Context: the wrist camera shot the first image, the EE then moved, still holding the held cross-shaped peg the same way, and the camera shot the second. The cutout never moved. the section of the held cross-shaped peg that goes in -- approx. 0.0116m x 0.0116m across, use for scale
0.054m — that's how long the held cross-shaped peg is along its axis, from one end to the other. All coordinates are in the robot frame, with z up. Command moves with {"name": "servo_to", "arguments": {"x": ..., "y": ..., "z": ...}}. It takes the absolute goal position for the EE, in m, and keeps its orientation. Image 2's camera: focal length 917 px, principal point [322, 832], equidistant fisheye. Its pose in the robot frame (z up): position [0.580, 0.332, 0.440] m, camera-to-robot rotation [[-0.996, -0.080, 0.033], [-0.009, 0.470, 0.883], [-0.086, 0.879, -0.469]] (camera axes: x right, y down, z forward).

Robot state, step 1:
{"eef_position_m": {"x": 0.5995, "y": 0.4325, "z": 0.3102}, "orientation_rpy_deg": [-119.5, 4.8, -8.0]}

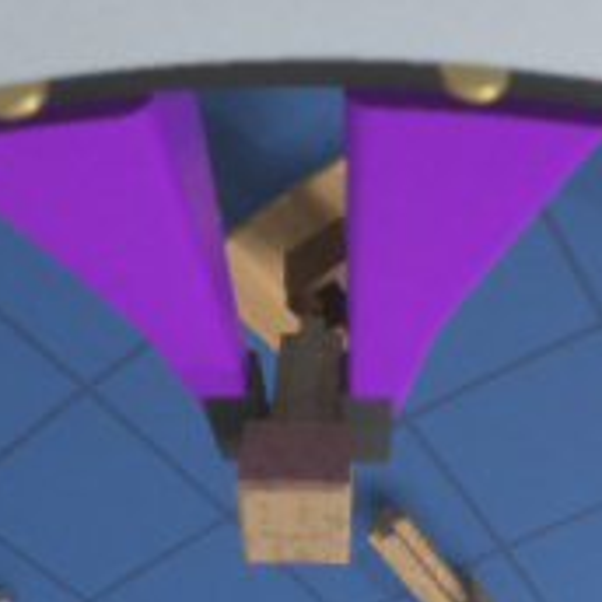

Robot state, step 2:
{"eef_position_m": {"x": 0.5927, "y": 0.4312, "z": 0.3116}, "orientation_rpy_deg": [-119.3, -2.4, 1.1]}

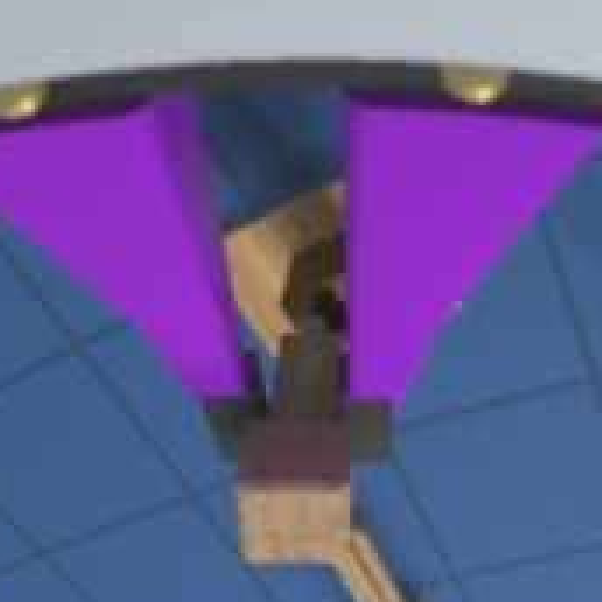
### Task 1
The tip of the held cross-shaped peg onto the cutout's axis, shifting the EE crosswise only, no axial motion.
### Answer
{"name": "servo_to", "arguments": {"x": 0.5892, "y": 0.4289, "z": 0.3116}}
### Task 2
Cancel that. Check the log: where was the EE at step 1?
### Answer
{"x": 0.5995, "y": 0.4325, "z": 0.3102}
